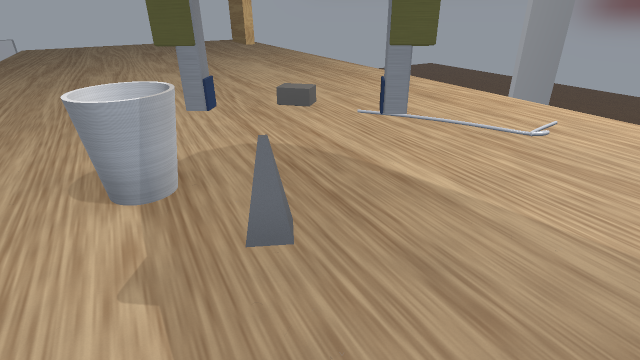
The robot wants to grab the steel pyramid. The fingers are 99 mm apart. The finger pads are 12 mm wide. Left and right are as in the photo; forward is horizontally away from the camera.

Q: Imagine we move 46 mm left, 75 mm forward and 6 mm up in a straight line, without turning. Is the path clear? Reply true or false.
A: true
